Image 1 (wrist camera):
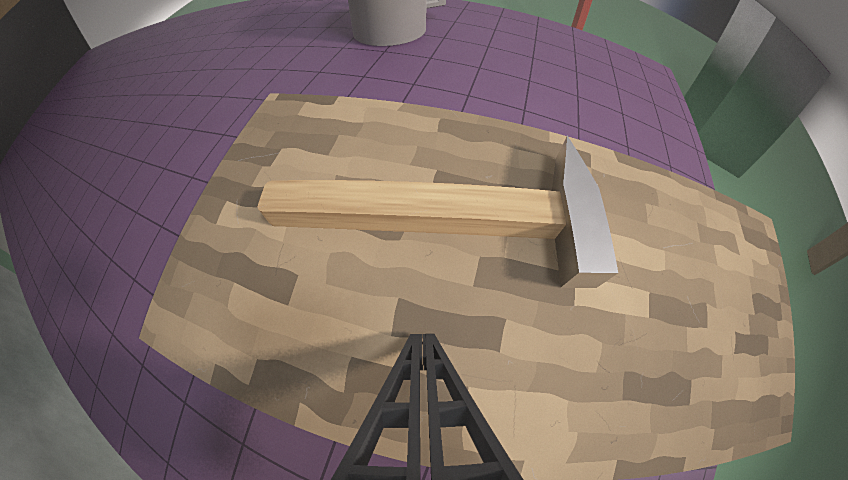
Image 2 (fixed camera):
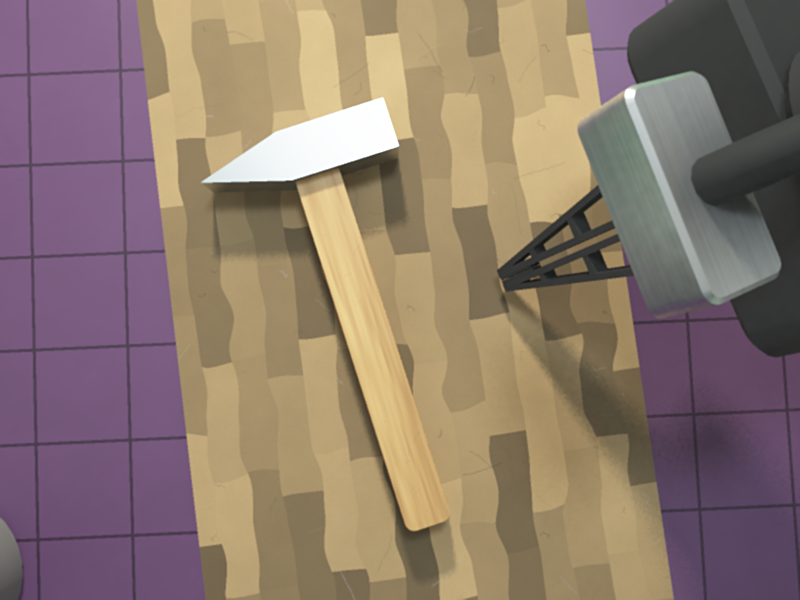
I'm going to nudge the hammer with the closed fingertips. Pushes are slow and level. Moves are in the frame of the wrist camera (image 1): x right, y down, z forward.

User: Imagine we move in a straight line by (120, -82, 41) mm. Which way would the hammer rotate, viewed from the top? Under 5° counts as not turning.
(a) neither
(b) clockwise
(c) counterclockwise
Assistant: c

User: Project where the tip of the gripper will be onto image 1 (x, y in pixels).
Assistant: (603, 187)
